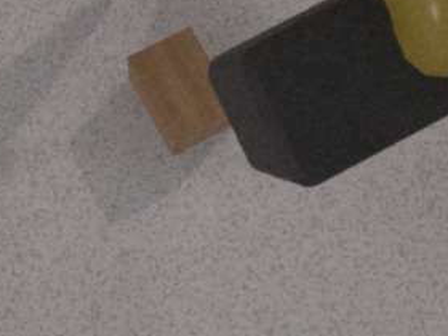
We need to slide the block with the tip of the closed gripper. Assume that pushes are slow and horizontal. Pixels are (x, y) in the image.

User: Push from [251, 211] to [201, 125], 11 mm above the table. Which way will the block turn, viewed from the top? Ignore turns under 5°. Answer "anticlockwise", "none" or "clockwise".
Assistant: none

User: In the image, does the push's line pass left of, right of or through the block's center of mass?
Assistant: Through it

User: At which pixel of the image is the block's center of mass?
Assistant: [181, 92]

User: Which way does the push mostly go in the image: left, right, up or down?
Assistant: up
